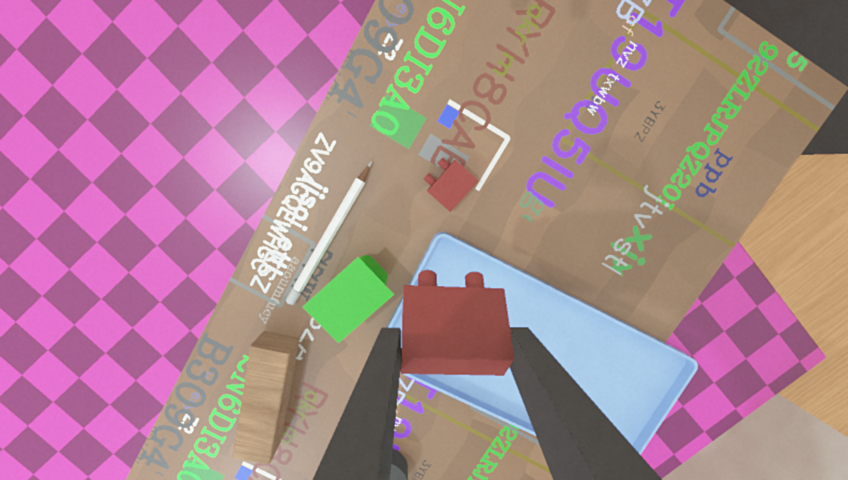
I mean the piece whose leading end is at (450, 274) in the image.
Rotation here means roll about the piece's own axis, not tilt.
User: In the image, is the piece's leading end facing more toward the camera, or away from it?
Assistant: away
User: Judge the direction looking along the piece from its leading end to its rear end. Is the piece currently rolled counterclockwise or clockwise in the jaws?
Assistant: counterclockwise
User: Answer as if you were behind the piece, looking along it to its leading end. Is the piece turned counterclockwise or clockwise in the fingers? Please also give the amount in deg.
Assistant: 4 degrees clockwise
